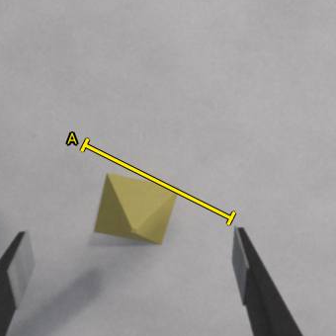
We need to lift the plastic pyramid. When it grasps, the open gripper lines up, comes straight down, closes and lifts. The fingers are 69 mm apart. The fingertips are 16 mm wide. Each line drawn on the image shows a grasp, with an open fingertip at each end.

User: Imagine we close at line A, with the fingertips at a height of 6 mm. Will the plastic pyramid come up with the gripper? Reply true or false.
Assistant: false
